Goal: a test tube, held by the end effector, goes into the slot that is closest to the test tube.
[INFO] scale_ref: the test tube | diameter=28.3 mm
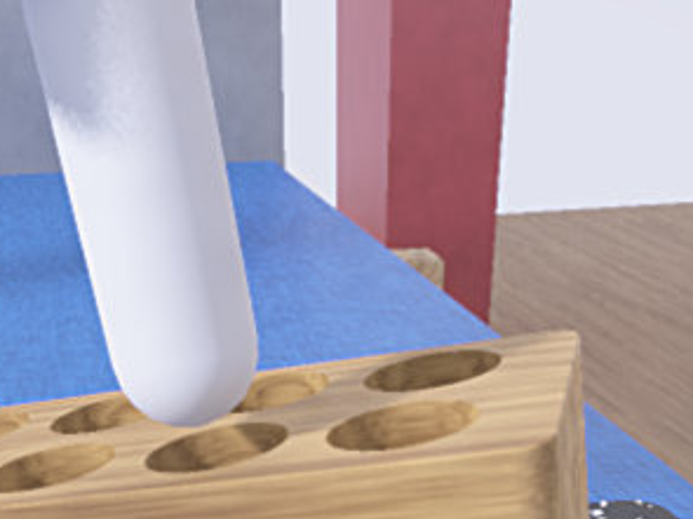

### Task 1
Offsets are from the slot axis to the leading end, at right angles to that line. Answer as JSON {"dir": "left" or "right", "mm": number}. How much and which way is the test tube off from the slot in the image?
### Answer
{"dir": "left", "mm": 2.1}
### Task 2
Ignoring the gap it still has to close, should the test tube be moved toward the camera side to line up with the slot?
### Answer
No
